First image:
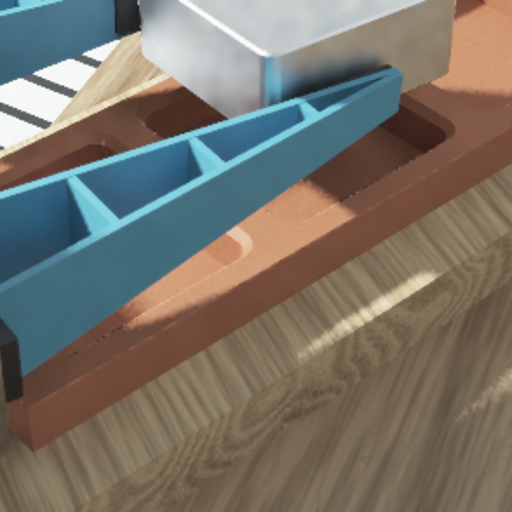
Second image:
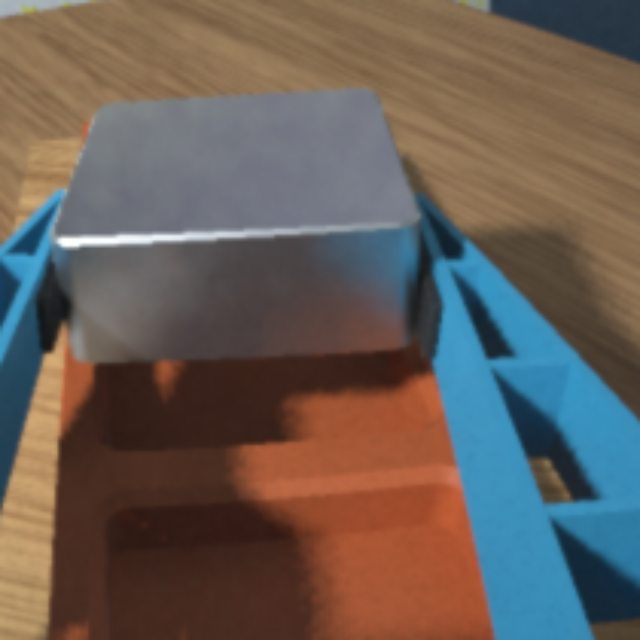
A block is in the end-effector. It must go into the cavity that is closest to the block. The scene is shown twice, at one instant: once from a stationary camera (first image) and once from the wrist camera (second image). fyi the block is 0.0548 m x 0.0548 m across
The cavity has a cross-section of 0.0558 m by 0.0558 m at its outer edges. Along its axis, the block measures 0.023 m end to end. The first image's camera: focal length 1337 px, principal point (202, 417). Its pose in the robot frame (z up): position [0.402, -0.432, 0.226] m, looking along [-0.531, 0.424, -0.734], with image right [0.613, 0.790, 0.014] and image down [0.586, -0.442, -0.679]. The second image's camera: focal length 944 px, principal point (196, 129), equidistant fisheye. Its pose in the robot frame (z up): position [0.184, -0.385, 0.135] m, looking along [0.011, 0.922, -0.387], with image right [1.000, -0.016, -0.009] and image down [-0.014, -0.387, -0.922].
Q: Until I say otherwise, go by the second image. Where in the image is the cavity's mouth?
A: (253, 338)
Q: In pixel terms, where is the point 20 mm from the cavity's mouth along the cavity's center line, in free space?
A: (256, 245)
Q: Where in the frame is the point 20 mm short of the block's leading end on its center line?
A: (235, 167)
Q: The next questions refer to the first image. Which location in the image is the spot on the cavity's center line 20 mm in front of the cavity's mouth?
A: (301, 50)
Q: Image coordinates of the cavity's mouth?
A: (295, 121)
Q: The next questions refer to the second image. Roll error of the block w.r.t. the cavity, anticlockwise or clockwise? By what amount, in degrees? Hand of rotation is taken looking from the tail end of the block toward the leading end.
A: clockwise, 7°
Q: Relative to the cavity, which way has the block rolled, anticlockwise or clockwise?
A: clockwise
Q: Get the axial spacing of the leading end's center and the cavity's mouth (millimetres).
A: 15.5 mm
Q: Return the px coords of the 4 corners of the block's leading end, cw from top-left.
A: (113, 206), (374, 191), (414, 348), (72, 363)
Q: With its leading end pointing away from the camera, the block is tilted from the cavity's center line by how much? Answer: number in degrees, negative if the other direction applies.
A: 1
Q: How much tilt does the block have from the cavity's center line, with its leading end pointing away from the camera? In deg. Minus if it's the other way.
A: 1
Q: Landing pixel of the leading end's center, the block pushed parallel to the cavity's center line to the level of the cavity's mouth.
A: (241, 338)
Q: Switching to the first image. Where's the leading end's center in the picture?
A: (293, 63)
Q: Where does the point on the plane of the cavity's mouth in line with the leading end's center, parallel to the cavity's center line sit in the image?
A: (289, 117)
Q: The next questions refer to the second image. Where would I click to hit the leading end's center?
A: (243, 268)
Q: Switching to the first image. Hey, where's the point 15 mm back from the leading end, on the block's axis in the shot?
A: (293, 4)
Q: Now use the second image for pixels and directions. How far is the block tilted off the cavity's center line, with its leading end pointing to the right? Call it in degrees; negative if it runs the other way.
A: 4
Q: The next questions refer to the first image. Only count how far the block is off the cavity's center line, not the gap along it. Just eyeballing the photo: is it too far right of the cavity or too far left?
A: It's too far left.
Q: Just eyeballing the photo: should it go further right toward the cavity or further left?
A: It should go further right.
